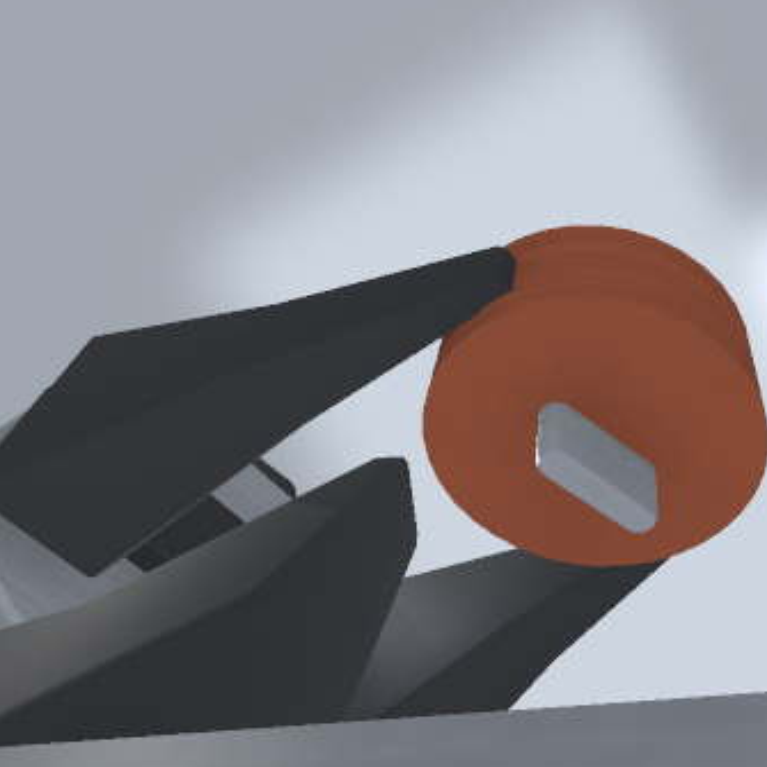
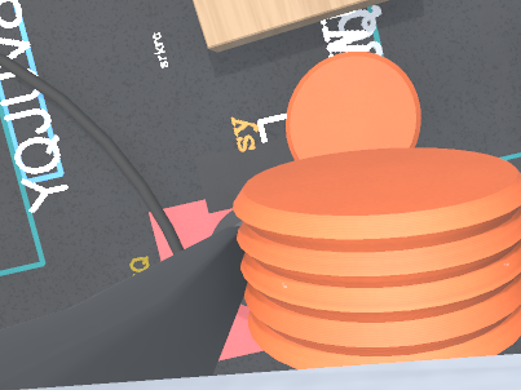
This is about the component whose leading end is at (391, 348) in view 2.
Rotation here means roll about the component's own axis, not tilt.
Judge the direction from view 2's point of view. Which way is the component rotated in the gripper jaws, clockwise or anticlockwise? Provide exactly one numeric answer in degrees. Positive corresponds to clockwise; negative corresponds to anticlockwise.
14
